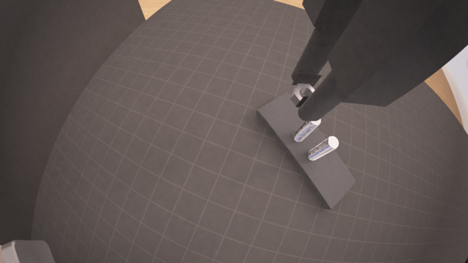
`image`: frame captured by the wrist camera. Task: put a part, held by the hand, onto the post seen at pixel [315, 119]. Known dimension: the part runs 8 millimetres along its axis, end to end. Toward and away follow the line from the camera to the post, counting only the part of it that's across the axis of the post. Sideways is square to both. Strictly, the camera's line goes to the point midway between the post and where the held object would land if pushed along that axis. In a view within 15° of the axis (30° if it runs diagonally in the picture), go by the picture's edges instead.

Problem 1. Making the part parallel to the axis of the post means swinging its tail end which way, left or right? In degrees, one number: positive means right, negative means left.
-4

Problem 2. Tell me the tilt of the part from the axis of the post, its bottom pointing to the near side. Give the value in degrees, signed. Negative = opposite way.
-3

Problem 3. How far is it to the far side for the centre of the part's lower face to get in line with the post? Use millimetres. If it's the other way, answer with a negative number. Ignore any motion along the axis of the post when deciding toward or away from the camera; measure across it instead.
-1.1

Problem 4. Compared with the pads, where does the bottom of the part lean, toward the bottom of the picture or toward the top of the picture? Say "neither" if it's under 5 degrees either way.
neither
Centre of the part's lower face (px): (301, 99)
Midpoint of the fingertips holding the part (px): (305, 95)
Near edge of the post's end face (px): (312, 123)
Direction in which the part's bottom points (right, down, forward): [0.00, 0.30, 0.95]
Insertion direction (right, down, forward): [0.01, 0.39, 0.92]
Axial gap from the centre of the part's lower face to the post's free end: 6.1 mm
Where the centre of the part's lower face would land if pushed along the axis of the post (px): (299, 103)
